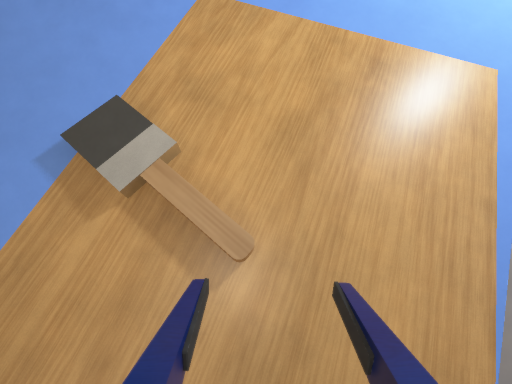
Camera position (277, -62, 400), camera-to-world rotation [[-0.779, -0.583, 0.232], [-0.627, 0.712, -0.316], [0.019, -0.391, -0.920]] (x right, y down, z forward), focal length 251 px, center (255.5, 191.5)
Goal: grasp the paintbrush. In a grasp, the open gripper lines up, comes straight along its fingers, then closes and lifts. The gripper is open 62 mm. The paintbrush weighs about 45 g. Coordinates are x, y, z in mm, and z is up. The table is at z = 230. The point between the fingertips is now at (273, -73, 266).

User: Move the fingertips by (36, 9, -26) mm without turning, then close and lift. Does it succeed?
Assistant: No.

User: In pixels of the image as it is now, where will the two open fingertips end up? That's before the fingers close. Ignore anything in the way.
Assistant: (162, 261) and (263, 263)

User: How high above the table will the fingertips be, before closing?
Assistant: 10 mm

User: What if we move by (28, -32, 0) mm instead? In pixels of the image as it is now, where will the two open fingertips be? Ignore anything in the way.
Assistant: (211, 205) and (320, 208)

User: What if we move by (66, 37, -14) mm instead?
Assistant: (82, 261) and (191, 264)

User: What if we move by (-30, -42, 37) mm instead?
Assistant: (325, 242) and (482, 246)

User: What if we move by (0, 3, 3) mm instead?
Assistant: (204, 289) and (331, 292)

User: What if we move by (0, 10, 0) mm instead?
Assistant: (194, 303) and (321, 306)

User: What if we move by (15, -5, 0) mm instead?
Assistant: (194, 259) and (313, 261)
